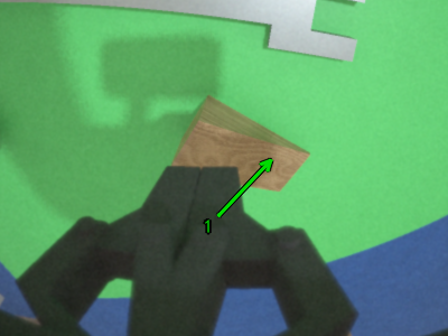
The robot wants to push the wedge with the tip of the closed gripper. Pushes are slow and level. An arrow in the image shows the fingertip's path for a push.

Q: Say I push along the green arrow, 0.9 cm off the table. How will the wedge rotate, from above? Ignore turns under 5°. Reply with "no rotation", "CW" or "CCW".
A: CCW
